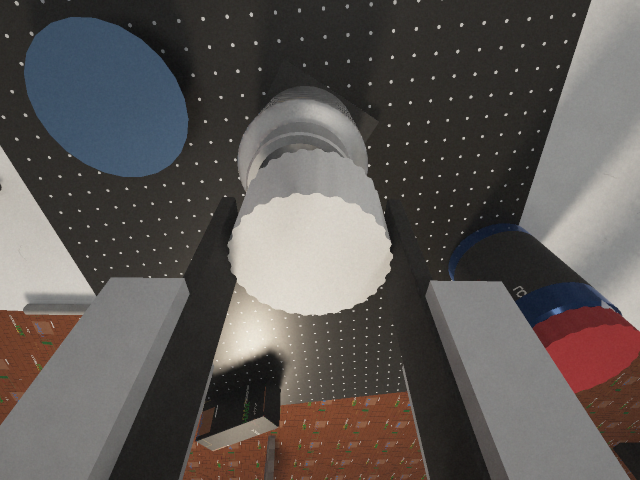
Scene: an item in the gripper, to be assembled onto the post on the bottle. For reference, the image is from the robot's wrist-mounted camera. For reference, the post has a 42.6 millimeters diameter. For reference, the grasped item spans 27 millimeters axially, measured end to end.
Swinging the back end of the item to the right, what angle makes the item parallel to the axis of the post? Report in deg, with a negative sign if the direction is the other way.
+0.4
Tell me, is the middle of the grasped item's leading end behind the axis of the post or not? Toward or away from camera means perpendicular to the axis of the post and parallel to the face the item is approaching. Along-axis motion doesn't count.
yes
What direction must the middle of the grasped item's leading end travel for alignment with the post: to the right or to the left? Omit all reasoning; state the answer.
left
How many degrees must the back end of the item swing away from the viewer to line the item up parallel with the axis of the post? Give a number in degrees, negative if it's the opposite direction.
-7.5
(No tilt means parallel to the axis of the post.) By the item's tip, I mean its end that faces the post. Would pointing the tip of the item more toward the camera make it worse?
Yes
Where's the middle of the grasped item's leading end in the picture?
(312, 212)
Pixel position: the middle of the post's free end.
(300, 189)
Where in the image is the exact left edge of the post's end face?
(247, 185)
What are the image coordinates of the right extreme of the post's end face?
(353, 193)
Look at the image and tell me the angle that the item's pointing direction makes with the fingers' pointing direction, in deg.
1.5
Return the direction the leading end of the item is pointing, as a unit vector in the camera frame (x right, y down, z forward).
[0.01, -0.63, 0.78]
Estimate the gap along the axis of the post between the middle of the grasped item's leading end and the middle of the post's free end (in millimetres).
14.5
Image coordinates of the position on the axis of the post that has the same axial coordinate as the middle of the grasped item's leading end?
(299, 205)
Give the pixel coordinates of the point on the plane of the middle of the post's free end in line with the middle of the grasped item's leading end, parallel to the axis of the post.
(312, 195)
